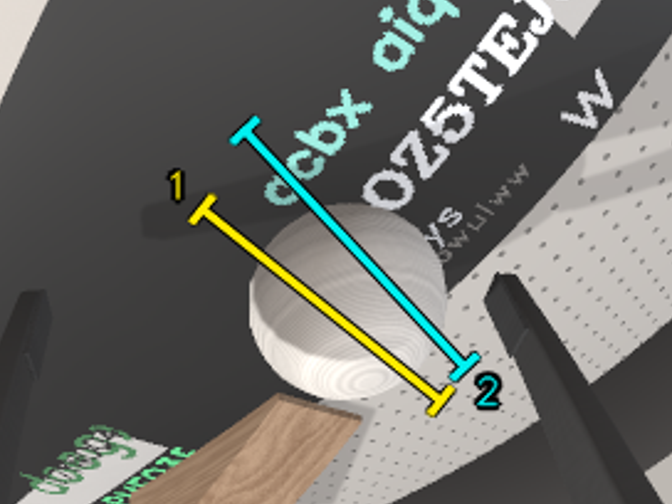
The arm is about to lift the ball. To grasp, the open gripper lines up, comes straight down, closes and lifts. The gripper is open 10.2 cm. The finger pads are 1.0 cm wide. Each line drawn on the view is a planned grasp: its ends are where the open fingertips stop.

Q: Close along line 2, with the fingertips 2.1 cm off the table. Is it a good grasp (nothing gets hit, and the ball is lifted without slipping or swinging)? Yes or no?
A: Yes
